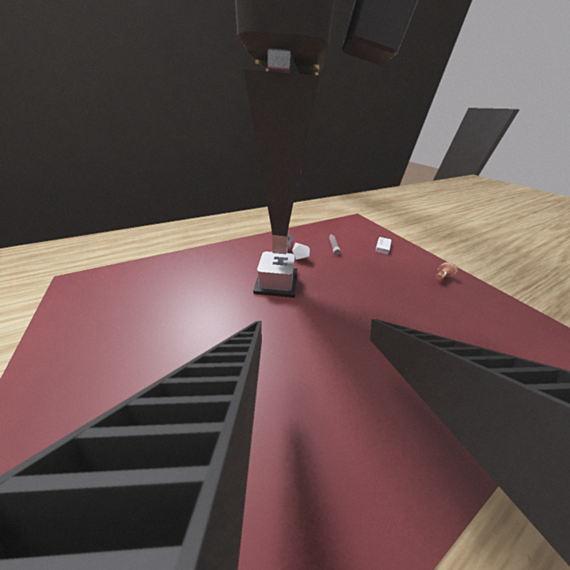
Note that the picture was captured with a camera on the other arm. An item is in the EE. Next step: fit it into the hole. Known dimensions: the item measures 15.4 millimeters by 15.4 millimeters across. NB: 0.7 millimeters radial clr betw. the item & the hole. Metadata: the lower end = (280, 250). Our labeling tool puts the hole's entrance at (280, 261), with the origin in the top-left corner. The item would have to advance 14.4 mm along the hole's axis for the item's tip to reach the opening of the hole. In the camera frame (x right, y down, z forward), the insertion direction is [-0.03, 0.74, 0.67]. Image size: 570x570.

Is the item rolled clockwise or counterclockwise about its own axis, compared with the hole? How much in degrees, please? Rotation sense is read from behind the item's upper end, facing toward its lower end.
Hard to tell from this view: probably between 18° clockwise and 12° counterclockwise. I'd look again from closer, or from another side.
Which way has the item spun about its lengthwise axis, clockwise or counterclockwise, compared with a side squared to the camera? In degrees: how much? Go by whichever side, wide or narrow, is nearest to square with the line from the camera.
Unclear from this view: probably between 33° clockwise and 3° clockwise. I'd look again from closer, or from another side.
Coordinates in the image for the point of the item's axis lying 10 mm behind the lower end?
(280, 242)
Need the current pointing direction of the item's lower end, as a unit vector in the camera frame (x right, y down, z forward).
[-0.03, 0.74, 0.67]
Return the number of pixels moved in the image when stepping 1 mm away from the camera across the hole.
0.5
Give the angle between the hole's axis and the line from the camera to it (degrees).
55
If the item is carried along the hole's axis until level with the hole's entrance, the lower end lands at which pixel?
(280, 260)
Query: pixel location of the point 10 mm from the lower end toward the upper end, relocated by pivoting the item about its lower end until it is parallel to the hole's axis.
(280, 242)
